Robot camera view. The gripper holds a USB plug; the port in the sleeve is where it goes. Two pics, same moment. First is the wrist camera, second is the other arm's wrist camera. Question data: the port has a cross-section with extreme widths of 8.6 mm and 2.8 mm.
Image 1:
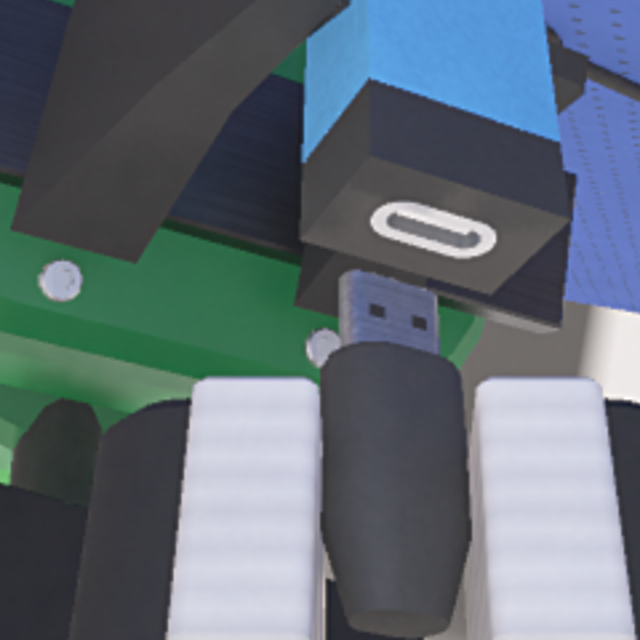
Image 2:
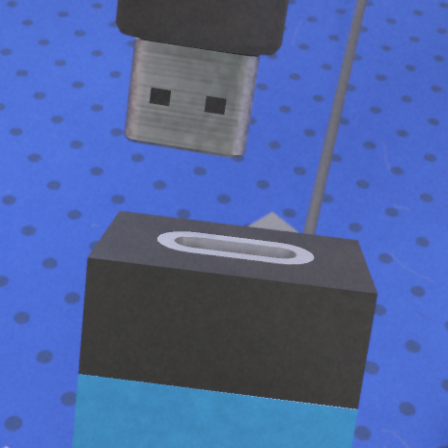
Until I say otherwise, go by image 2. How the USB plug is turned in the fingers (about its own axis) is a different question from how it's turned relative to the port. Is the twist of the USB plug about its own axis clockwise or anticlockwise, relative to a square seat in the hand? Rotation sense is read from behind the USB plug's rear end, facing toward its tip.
clockwise

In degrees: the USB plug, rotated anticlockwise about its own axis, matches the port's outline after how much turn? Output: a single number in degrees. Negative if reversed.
3
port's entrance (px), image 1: [434, 229]
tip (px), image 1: [388, 286]
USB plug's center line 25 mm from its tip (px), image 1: [399, 621]
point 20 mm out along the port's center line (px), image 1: [445, 460]
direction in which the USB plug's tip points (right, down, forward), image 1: [-0.02, -0.76, 0.65]
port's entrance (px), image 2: [235, 247]
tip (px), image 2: [183, 147]
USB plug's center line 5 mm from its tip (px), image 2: [193, 73]
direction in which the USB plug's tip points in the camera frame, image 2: [-0.14, 0.95, 0.29]
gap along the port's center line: 7 mm
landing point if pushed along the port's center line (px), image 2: [174, 240]
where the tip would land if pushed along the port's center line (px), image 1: [387, 216]

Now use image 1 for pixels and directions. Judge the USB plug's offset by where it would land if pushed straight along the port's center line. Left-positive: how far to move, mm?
-4 mm
